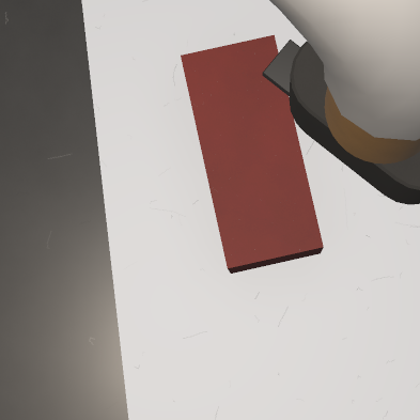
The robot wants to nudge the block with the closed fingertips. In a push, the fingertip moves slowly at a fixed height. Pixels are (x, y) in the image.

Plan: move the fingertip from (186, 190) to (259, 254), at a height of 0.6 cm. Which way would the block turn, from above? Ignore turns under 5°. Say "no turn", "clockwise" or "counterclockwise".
counterclockwise
